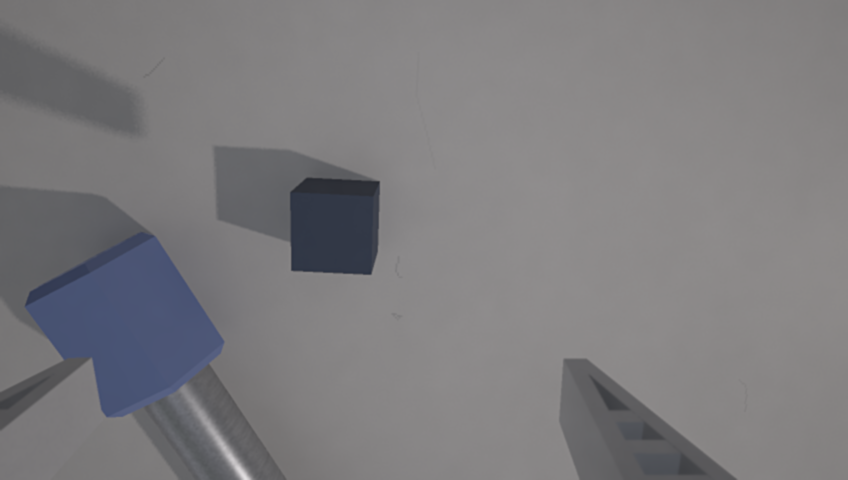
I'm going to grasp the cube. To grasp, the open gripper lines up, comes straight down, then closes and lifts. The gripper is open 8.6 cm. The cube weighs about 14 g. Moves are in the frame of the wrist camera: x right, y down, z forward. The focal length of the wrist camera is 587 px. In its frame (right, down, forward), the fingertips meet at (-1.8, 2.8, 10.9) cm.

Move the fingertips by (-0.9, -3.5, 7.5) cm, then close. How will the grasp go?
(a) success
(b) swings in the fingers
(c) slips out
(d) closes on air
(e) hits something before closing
a
